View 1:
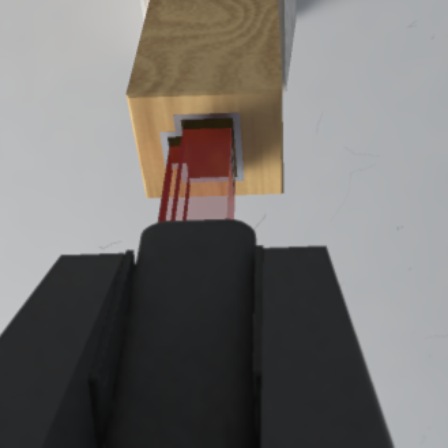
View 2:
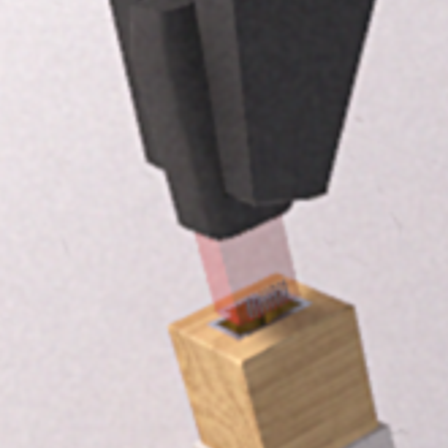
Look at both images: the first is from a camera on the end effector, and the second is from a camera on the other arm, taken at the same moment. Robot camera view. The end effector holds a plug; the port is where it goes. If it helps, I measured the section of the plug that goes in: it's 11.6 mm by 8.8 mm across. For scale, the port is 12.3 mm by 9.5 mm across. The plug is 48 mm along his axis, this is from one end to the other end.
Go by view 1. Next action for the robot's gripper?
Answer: It's lined up and straight, so push it straight in.
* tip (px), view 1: (210, 156)
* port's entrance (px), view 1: (209, 148)
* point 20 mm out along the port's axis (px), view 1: (198, 284)
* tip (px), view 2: (258, 305)
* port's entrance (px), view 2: (259, 314)
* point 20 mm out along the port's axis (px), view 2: (230, 195)
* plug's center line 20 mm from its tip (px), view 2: (228, 185)
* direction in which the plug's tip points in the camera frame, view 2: [0.15, 0.82, 0.55]
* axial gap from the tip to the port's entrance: 1 mm
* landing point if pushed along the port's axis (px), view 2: (260, 313)
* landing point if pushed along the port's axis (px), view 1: (210, 148)
